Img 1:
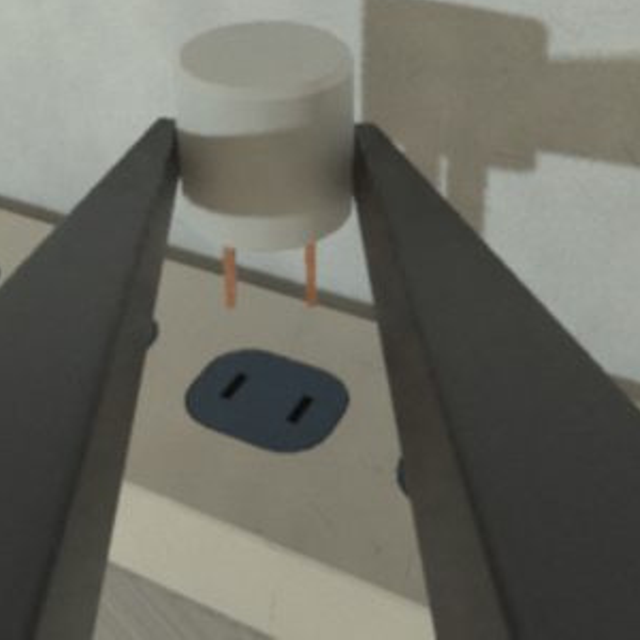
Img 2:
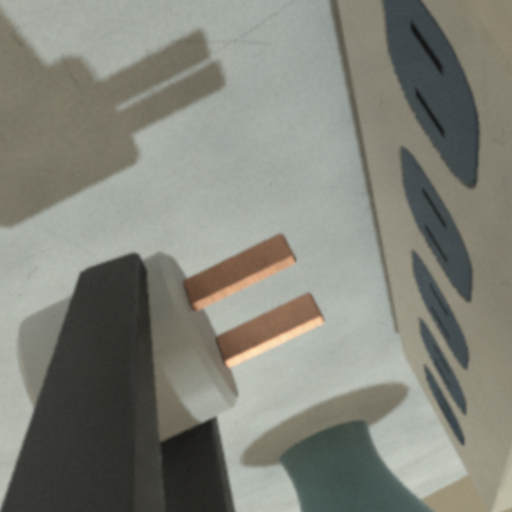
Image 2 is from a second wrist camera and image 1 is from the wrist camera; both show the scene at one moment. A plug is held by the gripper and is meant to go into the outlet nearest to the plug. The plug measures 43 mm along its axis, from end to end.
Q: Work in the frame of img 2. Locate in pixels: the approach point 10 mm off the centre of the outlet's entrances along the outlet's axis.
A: (372, 256)

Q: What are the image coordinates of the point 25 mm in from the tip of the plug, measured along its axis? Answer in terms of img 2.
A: (156, 348)

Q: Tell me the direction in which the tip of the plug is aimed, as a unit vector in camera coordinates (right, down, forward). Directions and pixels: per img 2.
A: [0.89, -0.44, -0.13]

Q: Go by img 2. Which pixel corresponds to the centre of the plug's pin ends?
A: (304, 277)

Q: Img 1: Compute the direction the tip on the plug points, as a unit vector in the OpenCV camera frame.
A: [0.04, 0.88, 0.48]

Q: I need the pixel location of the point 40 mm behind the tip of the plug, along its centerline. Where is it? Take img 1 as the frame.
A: (262, 70)

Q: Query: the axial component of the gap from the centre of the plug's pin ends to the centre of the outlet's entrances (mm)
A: 20.4 mm

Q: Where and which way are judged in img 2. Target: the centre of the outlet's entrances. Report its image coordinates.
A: (435, 226)

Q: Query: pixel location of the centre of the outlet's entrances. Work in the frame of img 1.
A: (266, 397)

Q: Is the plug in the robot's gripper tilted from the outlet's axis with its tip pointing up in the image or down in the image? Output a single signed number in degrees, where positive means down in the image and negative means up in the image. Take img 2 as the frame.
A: 0

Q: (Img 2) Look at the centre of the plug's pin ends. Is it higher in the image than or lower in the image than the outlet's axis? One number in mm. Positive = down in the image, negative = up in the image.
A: -1.6

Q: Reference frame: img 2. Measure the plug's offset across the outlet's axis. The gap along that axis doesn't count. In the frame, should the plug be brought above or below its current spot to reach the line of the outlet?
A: Below

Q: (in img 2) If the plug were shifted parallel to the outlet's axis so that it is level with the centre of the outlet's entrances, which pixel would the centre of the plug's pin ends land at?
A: (430, 216)

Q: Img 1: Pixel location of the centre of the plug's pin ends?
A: (271, 297)

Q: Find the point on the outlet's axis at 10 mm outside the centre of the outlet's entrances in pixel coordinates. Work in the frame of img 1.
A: (264, 351)

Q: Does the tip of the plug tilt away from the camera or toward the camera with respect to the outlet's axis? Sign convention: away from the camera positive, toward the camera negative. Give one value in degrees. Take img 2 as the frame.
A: 0

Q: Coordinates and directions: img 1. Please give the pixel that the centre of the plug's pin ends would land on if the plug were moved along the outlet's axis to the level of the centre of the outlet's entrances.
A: (275, 394)

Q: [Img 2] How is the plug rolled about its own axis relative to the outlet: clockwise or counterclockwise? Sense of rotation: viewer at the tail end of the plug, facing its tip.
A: Counterclockwise

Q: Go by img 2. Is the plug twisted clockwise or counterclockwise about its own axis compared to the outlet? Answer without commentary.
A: Counterclockwise

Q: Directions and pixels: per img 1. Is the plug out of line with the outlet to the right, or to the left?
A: right

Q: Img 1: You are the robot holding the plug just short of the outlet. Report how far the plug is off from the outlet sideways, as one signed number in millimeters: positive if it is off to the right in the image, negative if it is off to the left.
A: +1.5 mm
